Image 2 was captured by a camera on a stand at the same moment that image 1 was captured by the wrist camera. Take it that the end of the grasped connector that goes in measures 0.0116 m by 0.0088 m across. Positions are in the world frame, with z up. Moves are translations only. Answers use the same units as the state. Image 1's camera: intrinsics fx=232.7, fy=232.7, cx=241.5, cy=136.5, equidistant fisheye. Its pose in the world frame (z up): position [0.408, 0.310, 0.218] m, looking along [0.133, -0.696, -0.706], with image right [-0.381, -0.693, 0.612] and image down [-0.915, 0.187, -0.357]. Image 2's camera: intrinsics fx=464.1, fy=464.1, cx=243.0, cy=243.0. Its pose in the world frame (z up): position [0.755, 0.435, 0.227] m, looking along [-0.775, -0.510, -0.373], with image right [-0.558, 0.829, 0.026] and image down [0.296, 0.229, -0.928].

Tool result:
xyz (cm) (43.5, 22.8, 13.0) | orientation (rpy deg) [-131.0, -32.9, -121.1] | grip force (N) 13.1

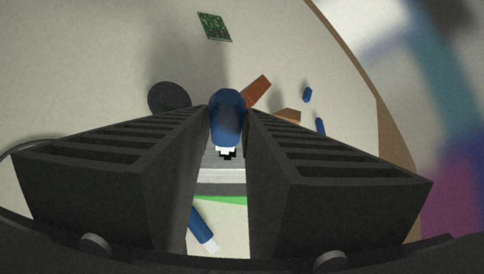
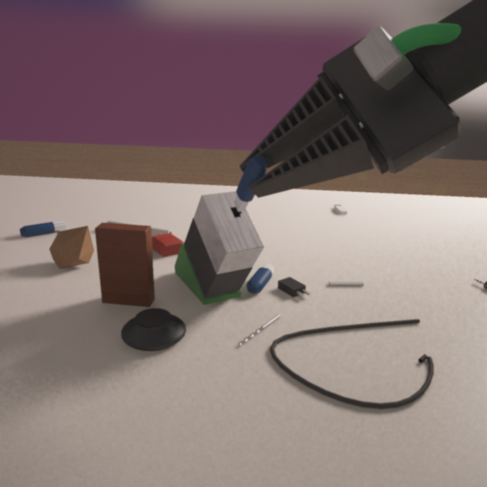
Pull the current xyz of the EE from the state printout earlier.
(43.5, 22.8, 13.0)
